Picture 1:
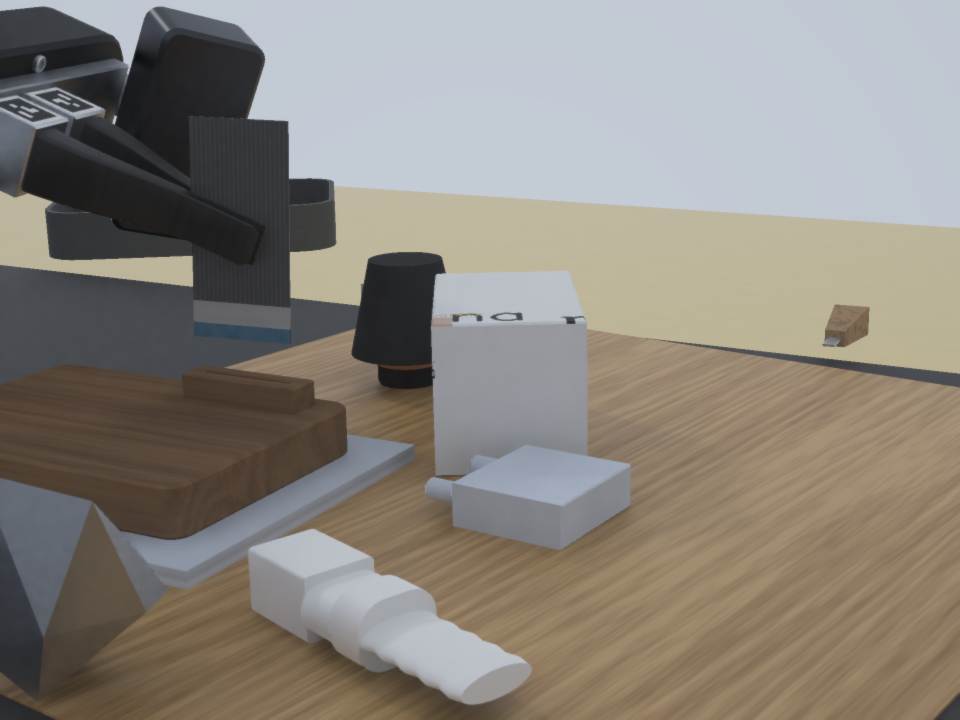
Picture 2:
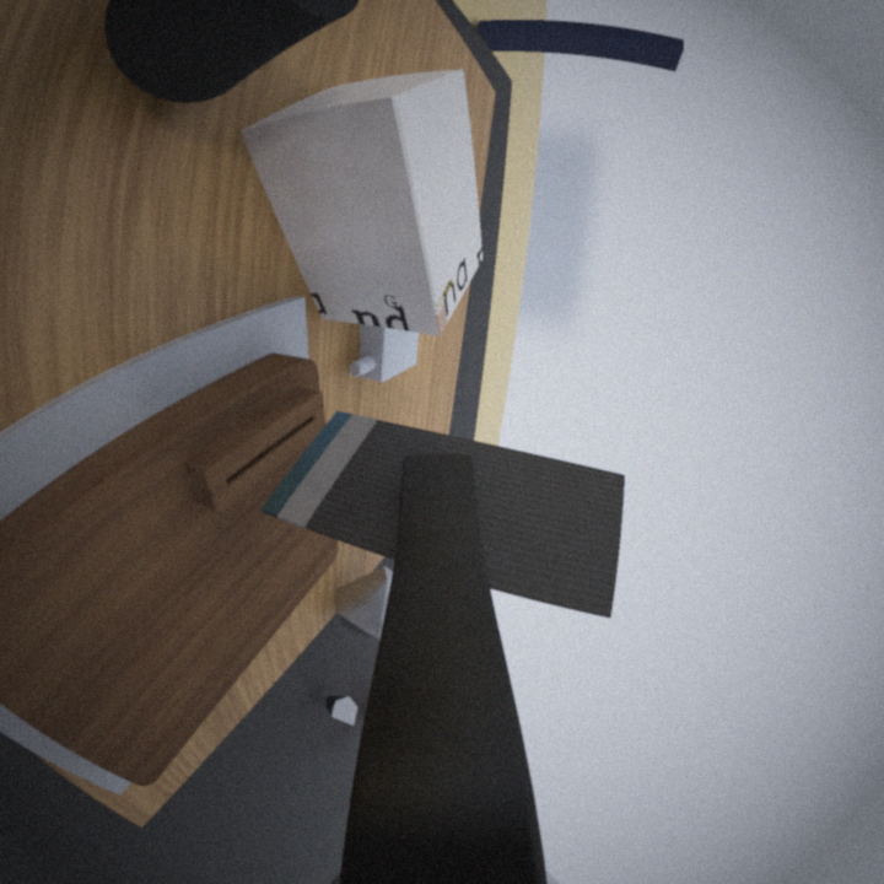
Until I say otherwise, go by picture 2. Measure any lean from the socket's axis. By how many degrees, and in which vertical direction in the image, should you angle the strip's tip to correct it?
2° up

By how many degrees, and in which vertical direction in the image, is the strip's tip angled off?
2° down

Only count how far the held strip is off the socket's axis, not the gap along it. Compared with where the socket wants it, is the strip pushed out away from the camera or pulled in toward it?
Pulled in

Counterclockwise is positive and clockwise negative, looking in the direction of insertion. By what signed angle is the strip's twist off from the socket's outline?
+13°

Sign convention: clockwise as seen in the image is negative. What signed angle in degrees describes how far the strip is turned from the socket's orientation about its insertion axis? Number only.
13

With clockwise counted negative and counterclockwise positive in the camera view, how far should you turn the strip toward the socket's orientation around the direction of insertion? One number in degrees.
-13°
